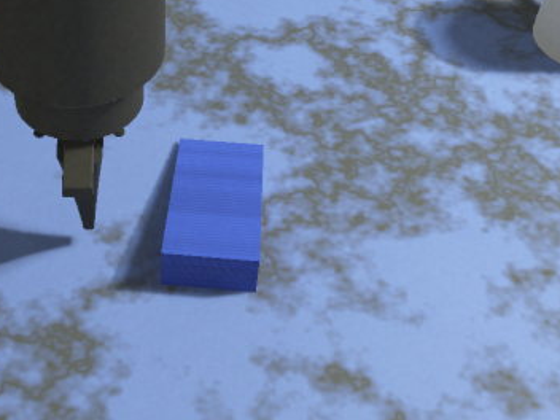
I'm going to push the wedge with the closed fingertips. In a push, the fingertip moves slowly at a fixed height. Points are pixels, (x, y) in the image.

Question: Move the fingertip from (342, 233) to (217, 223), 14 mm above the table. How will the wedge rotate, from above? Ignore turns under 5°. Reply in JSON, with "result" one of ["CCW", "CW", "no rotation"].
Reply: {"result": "CW"}
